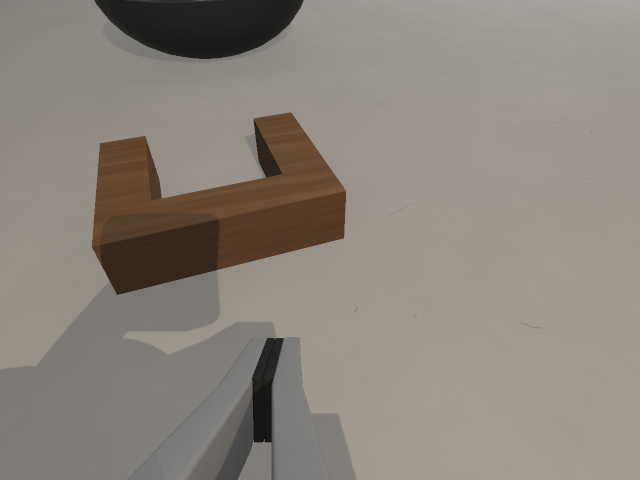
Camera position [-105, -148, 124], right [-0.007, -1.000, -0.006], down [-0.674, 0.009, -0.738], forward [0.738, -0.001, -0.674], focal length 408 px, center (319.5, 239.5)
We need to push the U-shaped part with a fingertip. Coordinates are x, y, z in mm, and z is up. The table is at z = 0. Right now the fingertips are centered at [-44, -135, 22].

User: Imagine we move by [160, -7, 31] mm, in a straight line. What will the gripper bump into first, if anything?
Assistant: Nothing

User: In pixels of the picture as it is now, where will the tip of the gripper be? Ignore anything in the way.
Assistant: [306, 54]

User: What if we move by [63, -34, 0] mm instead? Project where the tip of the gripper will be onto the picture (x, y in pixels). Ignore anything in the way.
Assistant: [373, 219]
